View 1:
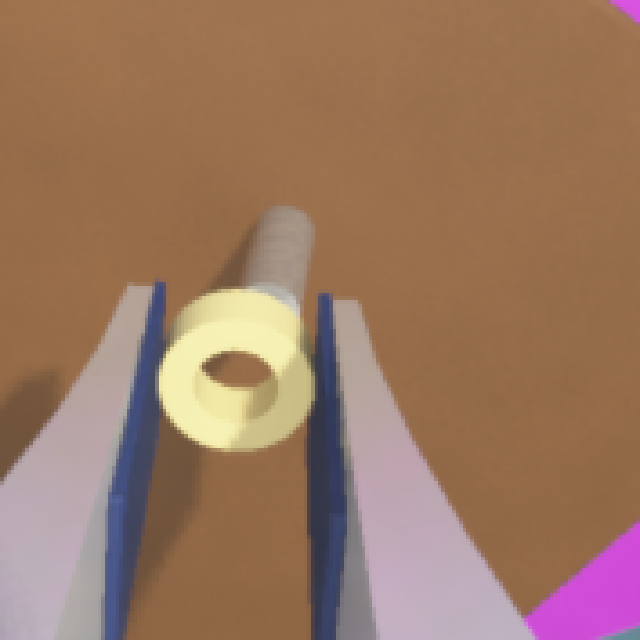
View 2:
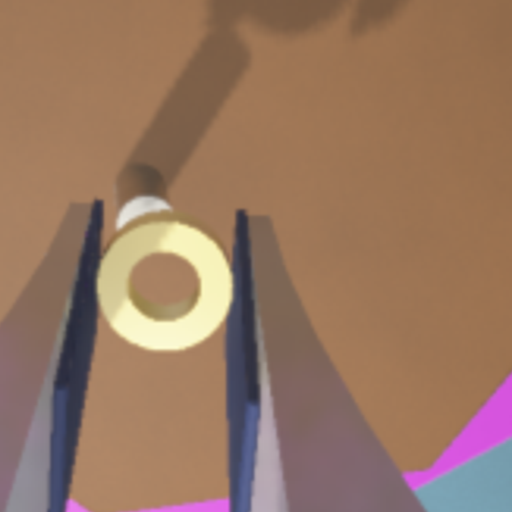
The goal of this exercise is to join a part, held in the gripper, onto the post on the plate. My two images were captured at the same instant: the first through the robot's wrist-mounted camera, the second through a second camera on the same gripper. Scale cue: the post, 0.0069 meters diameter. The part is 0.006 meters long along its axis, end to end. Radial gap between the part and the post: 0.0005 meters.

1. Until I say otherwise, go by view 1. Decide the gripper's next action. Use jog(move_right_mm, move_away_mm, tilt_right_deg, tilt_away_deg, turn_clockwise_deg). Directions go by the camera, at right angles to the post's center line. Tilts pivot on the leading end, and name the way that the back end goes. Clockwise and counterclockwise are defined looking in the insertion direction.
jog(1.8, 1.9, -5, 1, 0)
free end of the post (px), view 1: (266, 312)
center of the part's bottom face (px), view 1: (238, 353)
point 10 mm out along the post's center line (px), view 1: (255, 361)
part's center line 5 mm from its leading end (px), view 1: (236, 381)
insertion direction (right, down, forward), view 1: [0.18, -0.45, 0.88]
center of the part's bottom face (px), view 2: (165, 271)
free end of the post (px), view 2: (146, 224)
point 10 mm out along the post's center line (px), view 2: (151, 246)
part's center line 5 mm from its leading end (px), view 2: (164, 284)
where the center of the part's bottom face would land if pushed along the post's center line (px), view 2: (158, 241)
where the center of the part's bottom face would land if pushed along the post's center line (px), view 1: (252, 293)
